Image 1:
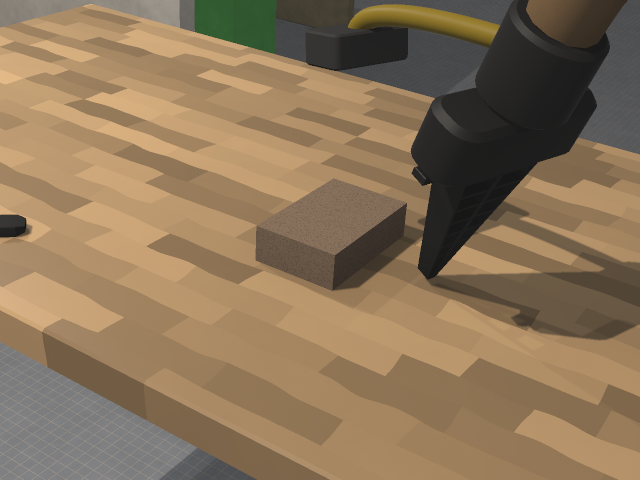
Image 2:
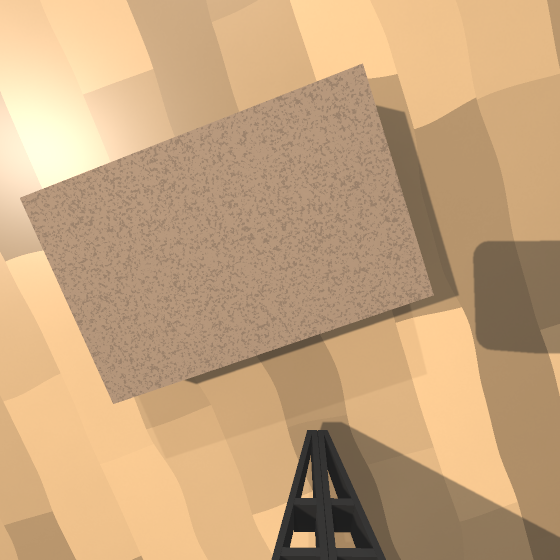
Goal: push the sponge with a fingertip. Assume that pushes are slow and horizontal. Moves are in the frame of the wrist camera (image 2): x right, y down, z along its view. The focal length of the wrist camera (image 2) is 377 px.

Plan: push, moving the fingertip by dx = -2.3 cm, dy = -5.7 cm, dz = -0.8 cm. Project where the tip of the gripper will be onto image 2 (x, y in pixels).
(250, 281)

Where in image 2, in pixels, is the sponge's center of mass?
(235, 243)

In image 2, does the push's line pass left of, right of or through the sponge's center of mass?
Through it

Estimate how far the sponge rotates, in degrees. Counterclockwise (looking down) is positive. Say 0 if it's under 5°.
0
